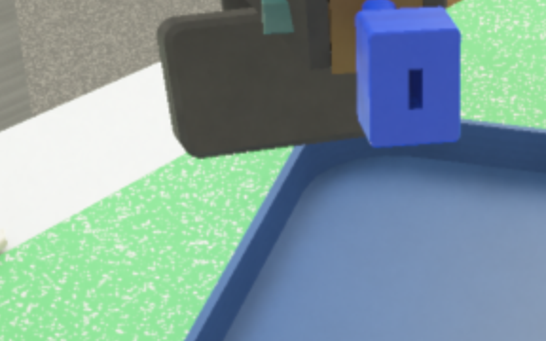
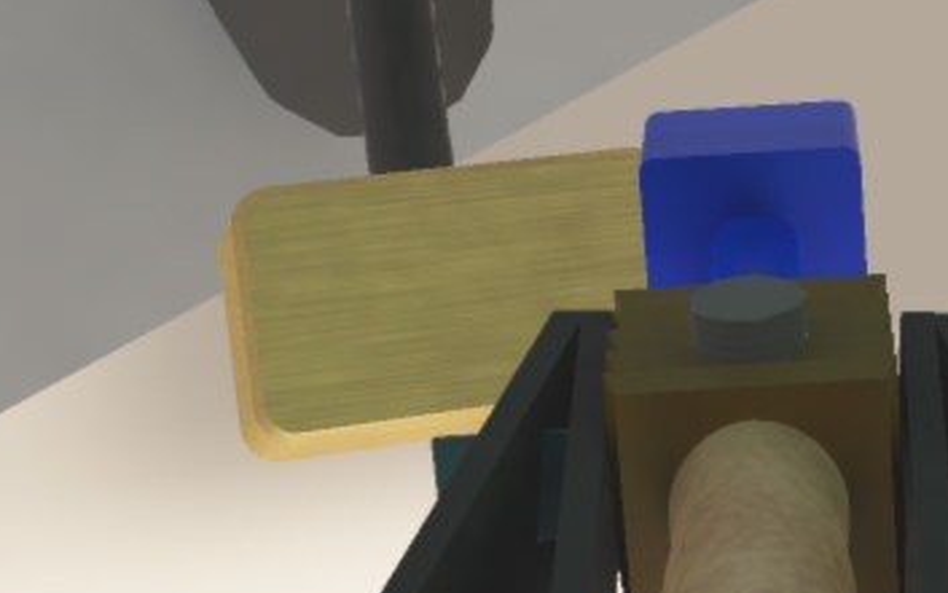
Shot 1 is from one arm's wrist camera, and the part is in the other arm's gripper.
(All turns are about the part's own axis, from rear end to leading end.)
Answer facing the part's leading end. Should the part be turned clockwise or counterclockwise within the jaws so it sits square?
counterclockwise
